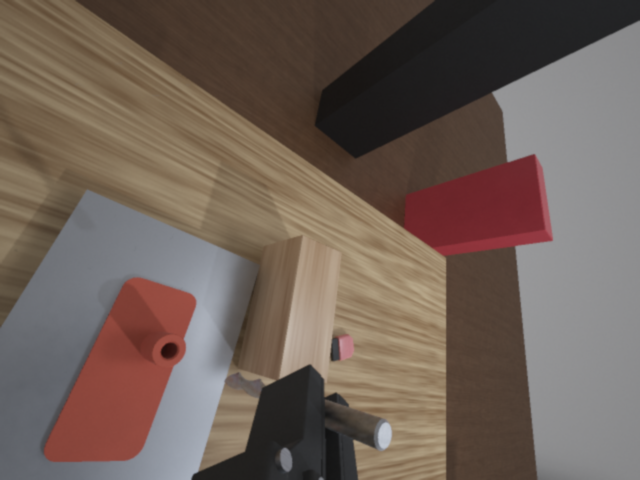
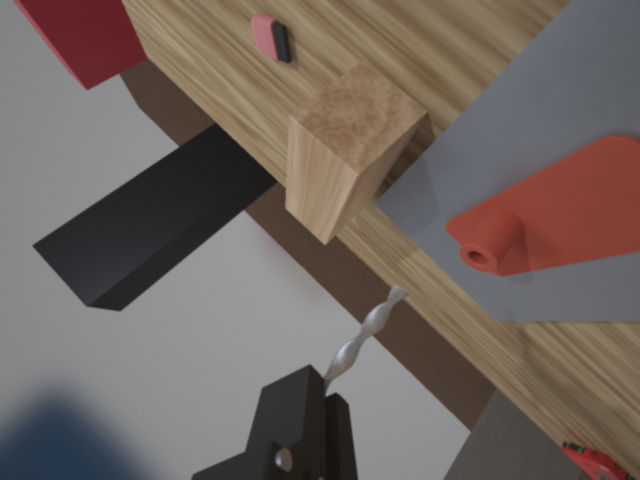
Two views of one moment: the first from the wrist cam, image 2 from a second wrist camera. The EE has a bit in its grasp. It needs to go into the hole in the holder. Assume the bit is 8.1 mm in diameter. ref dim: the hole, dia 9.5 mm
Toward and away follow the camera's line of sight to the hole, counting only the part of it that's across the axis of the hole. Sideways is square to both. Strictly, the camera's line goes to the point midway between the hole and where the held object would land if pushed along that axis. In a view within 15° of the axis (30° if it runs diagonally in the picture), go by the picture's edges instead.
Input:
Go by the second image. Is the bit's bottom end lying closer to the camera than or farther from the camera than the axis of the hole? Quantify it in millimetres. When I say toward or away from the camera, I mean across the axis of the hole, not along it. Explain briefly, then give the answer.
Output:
The second image: leading end at [401, 289], hole at [477, 259]
The first image: leading end at [231, 378], hole at [169, 350]
Let g be the gap along the axis, d the offset away from the second image's camera, and s the offset to the right in the second image
s ≈ -18.4 mm
In the second image it looks 28.2 mm out along the axis: 0.82 g + 0.57 d + 0.04 s = 28.2
In the first image it looks 3.2 mm across the axis (down is positive): -0.89 d + 0.45 s = 3.2
Solving: g = 44.3 mm, d = -12.9 mm
Final answer: closer, 12.9 mm
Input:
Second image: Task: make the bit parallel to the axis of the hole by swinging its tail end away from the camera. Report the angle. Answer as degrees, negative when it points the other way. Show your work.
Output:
If it were straight, the bit would be seen about 68° from end-on
It's seen about 68° from end-on
Its tail end leans 68 - 68 = 0°
Final answer: 0
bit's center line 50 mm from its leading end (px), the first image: [286, 398]
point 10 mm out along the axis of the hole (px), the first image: [174, 352]
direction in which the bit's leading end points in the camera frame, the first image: [-0.67, 0.17, 0.72]
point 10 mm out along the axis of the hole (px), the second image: [467, 272]
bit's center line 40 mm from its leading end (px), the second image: [343, 360]
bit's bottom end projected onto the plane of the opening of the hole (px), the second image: [453, 226]
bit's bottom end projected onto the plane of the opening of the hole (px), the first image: [200, 366]
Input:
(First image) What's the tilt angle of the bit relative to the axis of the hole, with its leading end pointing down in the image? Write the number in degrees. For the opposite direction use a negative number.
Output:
0
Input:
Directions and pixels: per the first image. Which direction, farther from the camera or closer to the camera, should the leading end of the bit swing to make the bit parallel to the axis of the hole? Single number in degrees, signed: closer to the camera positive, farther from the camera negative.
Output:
0
